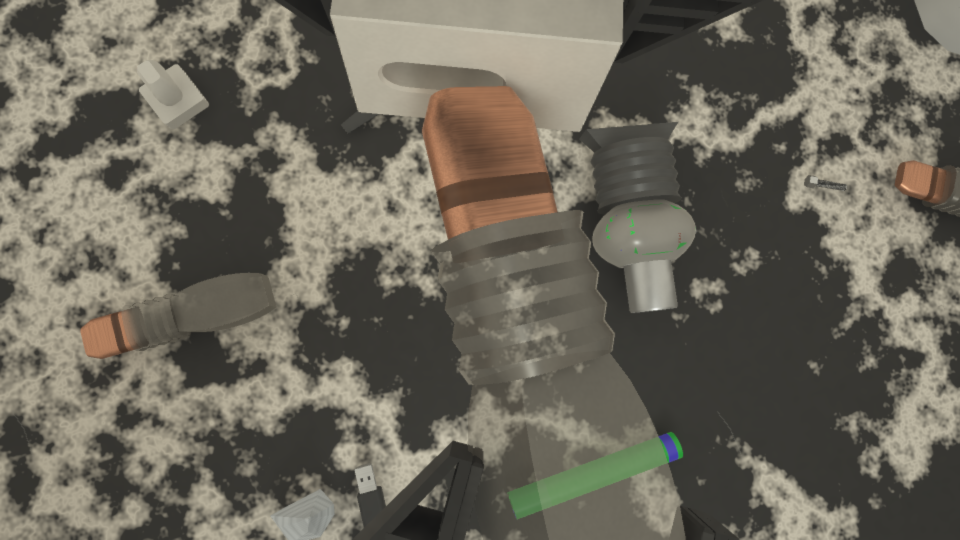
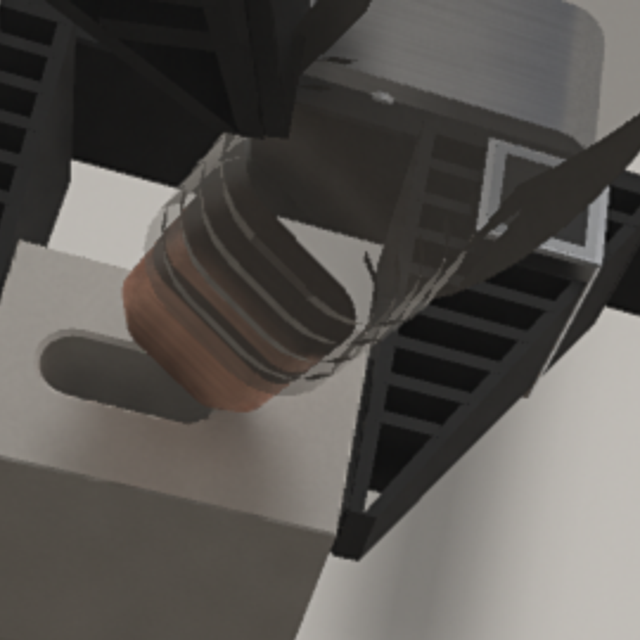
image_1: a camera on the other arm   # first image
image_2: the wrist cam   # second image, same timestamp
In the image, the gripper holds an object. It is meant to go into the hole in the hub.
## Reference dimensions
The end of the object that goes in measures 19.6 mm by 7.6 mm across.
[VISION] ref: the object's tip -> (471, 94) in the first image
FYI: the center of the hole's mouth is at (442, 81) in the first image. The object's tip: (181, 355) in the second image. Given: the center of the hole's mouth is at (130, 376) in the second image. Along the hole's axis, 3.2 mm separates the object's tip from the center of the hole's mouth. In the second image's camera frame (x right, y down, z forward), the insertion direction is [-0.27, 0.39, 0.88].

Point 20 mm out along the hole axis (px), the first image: (431, 196)
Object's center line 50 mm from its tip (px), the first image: (548, 404)
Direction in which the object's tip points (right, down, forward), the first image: [-0.24, -0.97, 0.08]
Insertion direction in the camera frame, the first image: [0.07, -0.97, 0.23]
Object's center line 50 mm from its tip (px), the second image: (398, 149)
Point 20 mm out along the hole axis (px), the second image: (140, 267)
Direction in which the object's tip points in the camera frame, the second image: [-0.54, 0.18, 0.82]
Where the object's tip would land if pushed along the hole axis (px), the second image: (179, 371)
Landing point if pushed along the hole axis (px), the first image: (473, 76)
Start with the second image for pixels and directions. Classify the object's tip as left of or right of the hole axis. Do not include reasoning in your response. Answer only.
Right
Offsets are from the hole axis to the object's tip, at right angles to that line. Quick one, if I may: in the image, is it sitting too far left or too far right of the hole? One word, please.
right
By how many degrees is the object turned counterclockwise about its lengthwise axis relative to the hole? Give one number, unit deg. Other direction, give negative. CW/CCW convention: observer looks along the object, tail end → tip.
-25
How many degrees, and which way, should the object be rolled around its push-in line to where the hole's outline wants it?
25° counterclockwise.
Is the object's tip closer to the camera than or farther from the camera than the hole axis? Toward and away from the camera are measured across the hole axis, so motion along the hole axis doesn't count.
Farther
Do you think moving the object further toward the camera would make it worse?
No
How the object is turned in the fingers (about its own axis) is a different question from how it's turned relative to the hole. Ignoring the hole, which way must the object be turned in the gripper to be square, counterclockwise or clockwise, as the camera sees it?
It must be turned counterclockwise in the gripper.
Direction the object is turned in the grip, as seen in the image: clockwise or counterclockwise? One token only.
clockwise
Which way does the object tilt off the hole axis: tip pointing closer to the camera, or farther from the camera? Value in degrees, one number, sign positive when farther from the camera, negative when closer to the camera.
10
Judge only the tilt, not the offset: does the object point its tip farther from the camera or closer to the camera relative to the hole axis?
Farther
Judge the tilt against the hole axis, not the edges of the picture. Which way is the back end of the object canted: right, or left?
It's canted right.
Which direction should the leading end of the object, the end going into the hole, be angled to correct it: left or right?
right
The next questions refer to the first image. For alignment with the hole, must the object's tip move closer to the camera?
No
